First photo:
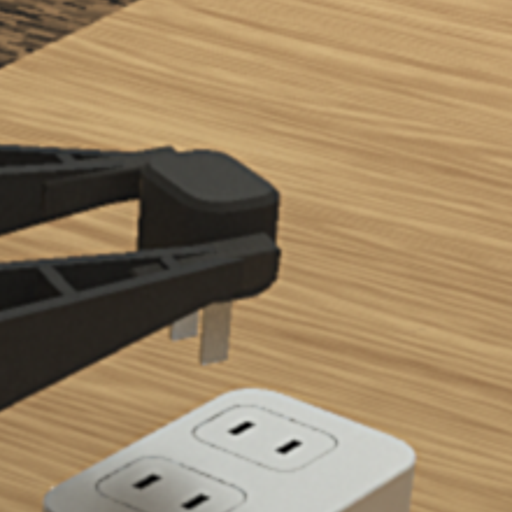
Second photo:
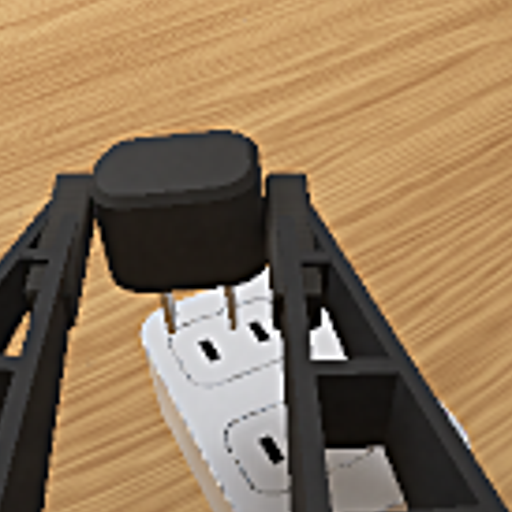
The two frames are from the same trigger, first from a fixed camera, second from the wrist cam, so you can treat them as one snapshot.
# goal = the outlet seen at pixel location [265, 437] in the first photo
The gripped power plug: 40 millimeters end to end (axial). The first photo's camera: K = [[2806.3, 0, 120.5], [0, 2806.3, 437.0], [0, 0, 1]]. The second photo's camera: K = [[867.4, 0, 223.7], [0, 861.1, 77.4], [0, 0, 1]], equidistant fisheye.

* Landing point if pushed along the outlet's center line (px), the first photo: [191, 443]
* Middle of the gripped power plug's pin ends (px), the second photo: [203, 322]
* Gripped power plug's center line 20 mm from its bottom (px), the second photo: [189, 248]
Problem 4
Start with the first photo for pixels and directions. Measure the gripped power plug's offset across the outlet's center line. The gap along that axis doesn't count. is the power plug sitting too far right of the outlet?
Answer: no
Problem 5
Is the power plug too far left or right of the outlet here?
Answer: left
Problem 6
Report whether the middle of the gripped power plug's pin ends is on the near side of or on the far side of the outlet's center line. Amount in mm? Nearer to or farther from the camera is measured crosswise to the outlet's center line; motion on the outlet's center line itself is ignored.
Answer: 6 mm to the near side
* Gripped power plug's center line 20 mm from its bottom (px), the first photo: [204, 264]
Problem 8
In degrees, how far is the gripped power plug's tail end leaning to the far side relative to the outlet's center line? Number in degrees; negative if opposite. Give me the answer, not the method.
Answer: 0
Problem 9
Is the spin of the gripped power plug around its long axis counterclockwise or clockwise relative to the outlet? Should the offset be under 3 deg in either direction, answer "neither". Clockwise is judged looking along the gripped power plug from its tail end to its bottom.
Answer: Clockwise
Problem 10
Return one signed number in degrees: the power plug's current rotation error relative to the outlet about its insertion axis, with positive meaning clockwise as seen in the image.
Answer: 23
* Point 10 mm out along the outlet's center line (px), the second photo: [229, 310]
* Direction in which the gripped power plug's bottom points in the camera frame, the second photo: [0.12, 0.88, 0.46]
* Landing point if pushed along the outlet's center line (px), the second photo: [217, 393]
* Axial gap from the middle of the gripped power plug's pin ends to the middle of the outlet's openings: 22 mm
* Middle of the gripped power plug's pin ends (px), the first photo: [197, 350]
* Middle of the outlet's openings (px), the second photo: [234, 340]
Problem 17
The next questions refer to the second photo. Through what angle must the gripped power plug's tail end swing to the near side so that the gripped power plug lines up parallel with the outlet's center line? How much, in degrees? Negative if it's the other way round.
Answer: 0
